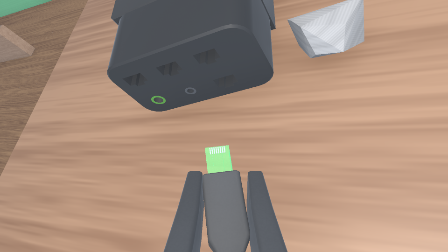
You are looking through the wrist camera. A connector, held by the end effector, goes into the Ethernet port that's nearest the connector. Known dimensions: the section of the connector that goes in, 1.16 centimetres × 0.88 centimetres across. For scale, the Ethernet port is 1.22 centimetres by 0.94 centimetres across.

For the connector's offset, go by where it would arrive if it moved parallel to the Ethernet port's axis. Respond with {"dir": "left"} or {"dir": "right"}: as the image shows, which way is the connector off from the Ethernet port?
{"dir": "left"}
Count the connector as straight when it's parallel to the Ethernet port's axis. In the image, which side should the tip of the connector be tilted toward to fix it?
Right
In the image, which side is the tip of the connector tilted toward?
Left
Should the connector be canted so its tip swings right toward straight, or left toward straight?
Right
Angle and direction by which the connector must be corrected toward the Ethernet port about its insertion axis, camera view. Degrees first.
26° counterclockwise
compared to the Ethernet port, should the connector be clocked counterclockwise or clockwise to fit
counterclockwise
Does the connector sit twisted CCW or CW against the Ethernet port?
It sits twisted 26° CW.
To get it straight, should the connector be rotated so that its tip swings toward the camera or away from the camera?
Toward the camera
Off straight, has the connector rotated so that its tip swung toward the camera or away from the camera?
Away from the camera
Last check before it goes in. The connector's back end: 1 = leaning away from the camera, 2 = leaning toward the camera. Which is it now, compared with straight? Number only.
2
